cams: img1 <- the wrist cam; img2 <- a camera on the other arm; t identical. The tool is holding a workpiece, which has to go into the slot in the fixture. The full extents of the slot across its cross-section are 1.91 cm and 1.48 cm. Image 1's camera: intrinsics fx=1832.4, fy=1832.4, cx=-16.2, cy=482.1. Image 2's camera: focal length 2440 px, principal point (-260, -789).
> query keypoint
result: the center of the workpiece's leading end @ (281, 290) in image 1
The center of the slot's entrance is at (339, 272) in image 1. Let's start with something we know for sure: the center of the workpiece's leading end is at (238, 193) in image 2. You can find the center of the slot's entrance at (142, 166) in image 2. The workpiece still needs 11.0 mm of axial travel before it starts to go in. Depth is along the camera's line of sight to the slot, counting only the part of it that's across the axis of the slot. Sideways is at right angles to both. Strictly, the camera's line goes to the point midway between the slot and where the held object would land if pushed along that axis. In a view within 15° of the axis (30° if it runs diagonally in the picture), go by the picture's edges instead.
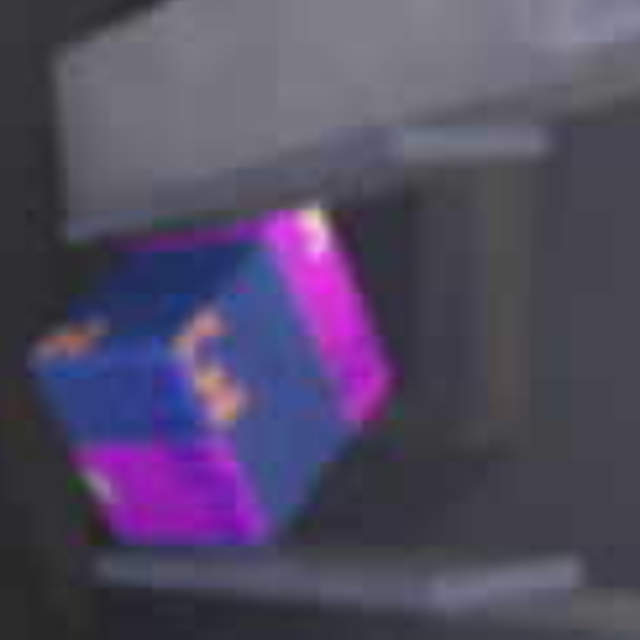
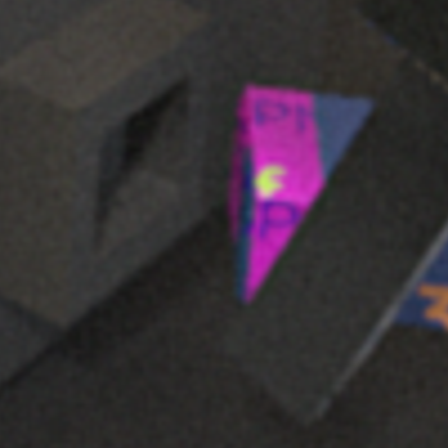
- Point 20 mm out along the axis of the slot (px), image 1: (214, 272)
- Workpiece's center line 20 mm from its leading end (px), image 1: (160, 436)
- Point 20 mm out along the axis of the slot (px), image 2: (308, 237)
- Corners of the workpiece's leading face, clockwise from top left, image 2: (238, 94), (248, 195), (238, 296), (229, 191)
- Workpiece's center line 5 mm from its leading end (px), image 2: (286, 198)
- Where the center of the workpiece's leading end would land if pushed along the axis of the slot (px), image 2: (149, 155)
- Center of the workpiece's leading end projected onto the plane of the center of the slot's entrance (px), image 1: (346, 289)

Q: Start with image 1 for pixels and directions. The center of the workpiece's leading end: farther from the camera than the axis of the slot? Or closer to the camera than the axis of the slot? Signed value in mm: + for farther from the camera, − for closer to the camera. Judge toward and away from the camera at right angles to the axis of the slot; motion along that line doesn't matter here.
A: -0.7

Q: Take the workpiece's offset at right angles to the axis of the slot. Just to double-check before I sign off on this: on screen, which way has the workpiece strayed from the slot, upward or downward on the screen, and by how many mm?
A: Downward, 1.5 mm

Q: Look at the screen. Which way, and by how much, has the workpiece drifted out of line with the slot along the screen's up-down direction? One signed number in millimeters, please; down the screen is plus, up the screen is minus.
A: +1.5 mm

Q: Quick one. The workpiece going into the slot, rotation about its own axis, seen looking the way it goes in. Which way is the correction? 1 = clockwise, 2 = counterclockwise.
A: 1

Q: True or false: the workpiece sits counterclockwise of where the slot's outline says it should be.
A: True.

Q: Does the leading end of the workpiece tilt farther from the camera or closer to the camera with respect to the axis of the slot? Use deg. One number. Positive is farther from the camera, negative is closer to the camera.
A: -1

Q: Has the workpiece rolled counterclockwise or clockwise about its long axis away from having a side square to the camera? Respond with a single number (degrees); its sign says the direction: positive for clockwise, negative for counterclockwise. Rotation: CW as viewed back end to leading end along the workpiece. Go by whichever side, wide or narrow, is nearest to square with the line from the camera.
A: +36

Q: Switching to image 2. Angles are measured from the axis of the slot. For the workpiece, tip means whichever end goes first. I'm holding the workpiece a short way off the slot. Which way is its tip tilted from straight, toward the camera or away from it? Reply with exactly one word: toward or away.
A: toward

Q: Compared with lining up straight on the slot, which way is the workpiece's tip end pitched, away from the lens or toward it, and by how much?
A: Toward the lens, 28°
